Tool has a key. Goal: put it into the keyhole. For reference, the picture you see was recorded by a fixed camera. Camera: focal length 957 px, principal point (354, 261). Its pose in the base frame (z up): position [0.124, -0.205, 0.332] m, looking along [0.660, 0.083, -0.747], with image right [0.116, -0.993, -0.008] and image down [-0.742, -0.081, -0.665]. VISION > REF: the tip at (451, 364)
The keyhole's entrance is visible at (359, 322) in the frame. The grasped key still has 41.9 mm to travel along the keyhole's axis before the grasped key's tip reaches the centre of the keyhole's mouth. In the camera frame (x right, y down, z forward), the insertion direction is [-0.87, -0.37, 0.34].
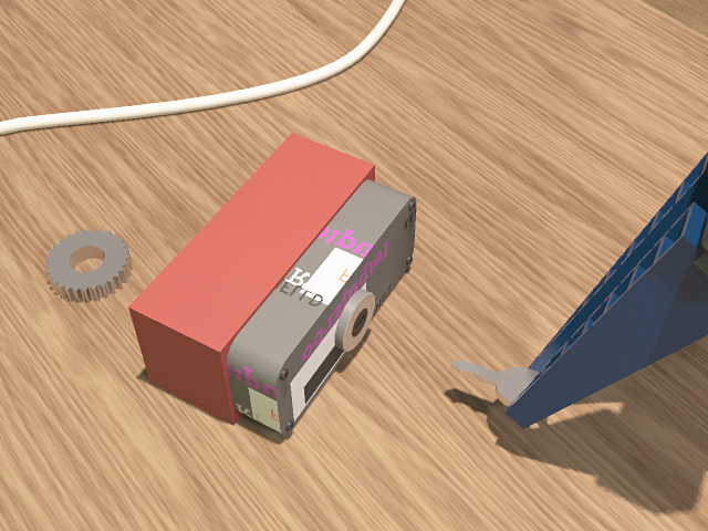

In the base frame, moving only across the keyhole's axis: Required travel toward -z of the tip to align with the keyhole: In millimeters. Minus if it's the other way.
0.0
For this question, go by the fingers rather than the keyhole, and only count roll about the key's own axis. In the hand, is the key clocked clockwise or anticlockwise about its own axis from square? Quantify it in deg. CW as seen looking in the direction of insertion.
Hard to tell from this view: somewhere between 13° clockwise and 16° anticlockwise. I'd look again from closer, or from another side.
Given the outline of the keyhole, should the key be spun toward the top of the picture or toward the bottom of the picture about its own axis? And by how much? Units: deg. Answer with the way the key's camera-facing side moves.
Unclear from this view: somewhere between 3° down and 32° down. A closer look or another angle would help.
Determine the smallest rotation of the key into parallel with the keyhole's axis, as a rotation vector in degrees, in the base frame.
[1, -1, -5]
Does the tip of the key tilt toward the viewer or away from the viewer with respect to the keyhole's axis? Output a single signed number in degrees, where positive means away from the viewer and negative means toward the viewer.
-2
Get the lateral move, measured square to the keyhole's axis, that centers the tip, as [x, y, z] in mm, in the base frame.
[0.0, 0.0, 0.0]
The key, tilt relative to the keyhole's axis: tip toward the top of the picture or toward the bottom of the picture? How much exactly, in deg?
5° down
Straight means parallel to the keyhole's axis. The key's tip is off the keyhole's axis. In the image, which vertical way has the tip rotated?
Down
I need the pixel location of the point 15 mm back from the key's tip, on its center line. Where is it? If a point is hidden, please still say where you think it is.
(487, 376)
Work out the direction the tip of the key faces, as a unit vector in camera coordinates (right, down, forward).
[-0.91, -0.29, 0.30]
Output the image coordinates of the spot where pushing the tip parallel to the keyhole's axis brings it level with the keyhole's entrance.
(359, 322)
